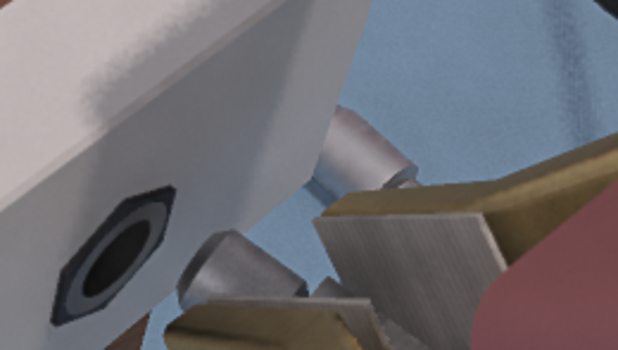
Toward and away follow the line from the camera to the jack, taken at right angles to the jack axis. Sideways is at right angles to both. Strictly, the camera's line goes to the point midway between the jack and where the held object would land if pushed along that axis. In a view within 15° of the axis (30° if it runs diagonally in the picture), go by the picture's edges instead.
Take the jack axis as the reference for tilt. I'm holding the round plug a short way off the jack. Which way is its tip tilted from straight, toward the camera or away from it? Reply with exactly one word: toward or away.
toward
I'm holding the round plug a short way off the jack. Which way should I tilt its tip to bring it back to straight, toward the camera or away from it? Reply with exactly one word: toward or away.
away
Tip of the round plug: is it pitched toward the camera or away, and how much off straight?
Toward, 9°
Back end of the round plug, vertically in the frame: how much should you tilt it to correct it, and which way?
5°, down
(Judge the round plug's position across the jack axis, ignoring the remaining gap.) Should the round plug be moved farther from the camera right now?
No
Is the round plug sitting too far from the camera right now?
Yes
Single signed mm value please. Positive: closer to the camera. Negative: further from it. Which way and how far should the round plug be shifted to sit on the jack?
7
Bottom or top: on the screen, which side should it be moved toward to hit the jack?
bottom
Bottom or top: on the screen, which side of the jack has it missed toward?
top
